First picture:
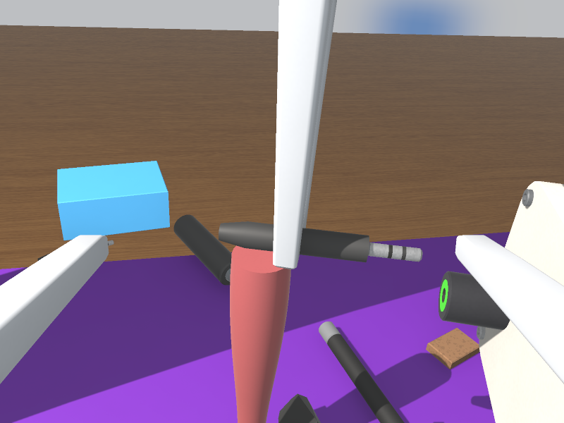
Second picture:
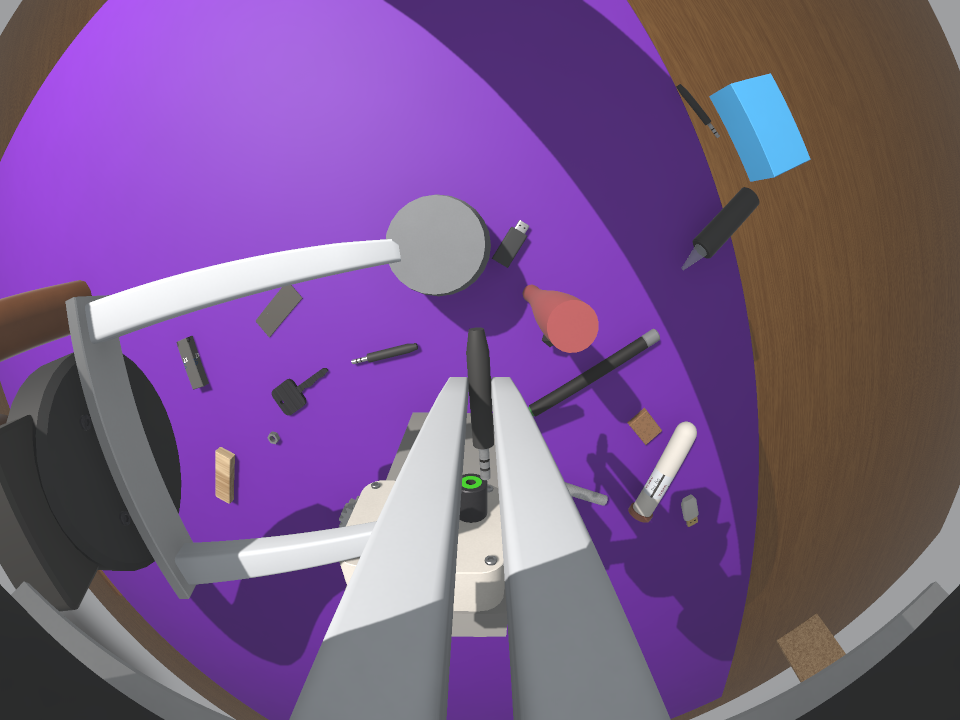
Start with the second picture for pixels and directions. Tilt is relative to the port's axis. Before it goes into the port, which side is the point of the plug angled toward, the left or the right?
It's angled toward the right.
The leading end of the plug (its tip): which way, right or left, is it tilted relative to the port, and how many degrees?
Right, 3°
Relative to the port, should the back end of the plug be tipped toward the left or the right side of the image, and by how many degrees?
Toward the right side, 3 degrees
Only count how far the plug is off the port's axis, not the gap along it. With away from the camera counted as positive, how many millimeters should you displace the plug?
7.6 mm
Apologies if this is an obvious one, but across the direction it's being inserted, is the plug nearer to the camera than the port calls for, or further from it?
nearer
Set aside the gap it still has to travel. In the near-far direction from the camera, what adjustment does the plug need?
Move it farther from the camera.
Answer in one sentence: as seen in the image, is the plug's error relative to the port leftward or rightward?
Its error is rightward.
